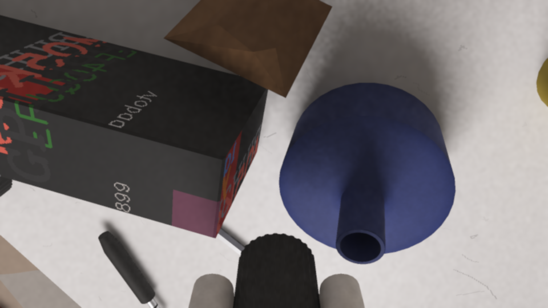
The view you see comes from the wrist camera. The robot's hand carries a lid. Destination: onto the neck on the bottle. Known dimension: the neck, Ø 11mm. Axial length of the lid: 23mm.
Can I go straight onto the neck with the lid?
No. Tilt the lid's tail end 11.5° to the left and 6.4° away from the viewer, pivoting on its leading end. Shift the lid 18 mm to the right and 8 mm toward the viewer. Then slide it straight on.
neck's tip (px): [360, 247]
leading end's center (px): [276, 263]
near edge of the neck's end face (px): [364, 229]
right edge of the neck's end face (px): [385, 252]
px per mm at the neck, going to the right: 4.6
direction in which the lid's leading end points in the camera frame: [0.00, -0.45, 0.89]
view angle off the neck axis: 44.6°
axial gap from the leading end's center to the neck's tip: 2 mm
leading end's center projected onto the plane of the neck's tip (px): [278, 256]
